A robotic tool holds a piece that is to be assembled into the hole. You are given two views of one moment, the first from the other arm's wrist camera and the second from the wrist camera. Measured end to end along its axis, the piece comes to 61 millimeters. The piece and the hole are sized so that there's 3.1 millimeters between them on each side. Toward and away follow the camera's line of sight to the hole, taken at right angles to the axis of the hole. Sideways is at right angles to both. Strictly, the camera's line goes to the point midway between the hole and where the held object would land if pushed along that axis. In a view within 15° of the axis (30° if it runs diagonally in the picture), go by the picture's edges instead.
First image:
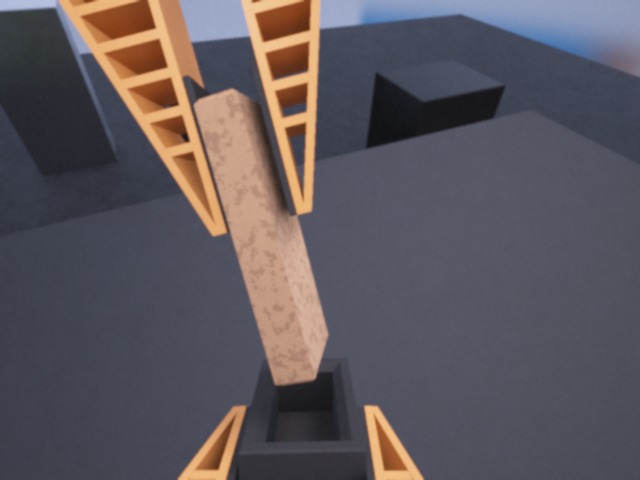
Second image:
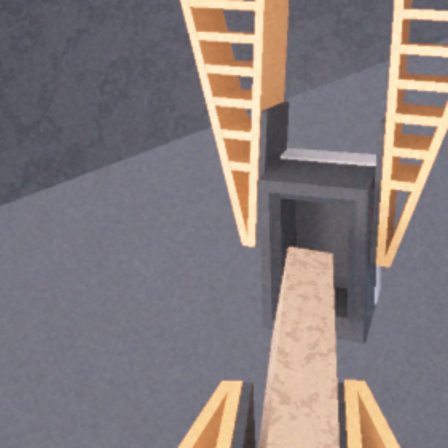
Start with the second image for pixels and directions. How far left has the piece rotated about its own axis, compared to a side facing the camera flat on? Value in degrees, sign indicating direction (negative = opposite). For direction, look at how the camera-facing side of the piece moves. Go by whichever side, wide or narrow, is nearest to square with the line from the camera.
-7

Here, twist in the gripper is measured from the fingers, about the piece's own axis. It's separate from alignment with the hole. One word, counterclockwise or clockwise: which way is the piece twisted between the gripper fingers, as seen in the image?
clockwise

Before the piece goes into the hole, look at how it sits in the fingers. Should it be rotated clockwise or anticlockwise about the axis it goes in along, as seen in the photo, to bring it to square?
It should be rotated anticlockwise.

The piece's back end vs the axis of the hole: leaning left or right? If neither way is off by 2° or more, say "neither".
Right

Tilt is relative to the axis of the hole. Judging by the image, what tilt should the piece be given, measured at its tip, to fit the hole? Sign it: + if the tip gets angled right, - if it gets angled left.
13°

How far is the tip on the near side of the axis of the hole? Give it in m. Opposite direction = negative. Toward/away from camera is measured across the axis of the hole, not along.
-0.0029

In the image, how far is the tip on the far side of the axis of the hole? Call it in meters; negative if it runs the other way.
0.0029

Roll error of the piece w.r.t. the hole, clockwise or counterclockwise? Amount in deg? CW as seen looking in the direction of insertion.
10° clockwise

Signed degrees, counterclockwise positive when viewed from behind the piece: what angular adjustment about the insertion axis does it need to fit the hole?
+10
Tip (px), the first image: [305, 360]
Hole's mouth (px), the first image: [304, 394]
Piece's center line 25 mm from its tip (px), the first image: [278, 261]
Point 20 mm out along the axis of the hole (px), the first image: [302, 313]
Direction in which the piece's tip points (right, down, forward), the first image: [0.24, 0.96, 0.14]
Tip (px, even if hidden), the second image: [301, 293]
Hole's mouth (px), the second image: [312, 263]
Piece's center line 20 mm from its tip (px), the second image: [298, 358]
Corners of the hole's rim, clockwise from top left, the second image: [277, 201], [346, 208], [345, 323], [280, 314]
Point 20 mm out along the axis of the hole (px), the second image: [284, 317]
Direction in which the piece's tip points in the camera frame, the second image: [0.01, -0.26, 0.97]
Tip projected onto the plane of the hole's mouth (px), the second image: [310, 275]
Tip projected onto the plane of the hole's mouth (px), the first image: [305, 387]

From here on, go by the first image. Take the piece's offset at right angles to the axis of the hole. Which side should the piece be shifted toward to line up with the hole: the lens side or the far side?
the lens side

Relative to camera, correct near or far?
Near

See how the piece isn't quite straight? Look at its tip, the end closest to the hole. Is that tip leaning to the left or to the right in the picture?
Right

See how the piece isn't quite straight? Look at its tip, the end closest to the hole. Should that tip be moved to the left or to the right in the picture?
Left
